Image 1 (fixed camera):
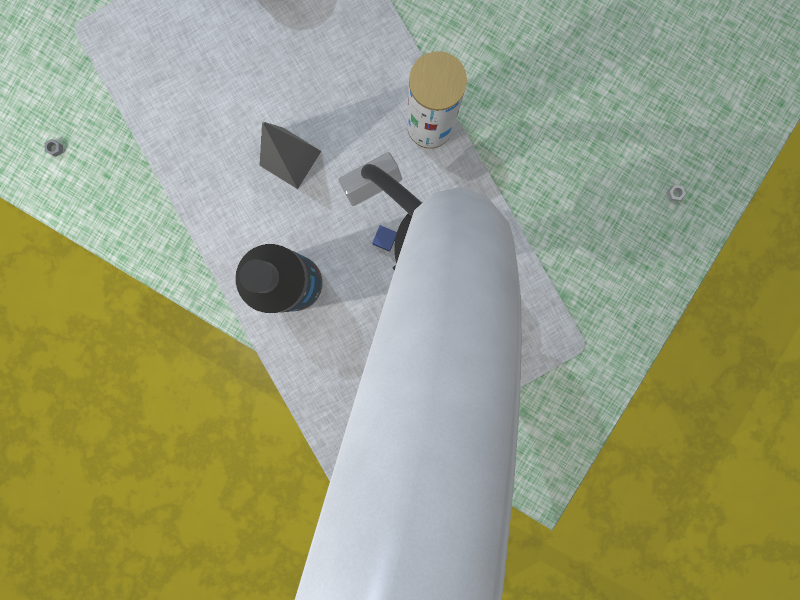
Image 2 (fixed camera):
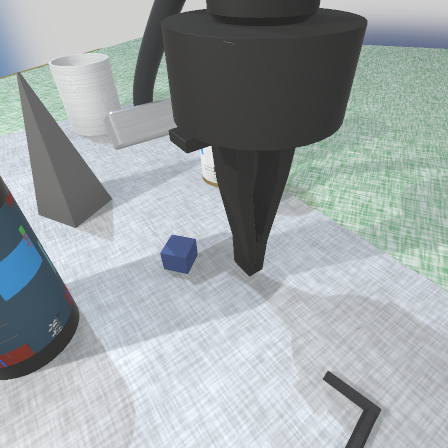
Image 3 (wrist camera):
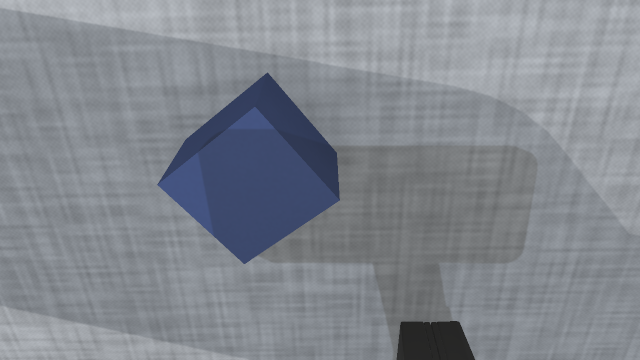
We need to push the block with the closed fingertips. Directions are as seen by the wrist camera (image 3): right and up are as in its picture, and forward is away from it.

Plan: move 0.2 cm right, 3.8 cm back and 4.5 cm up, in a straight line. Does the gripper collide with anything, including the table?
No
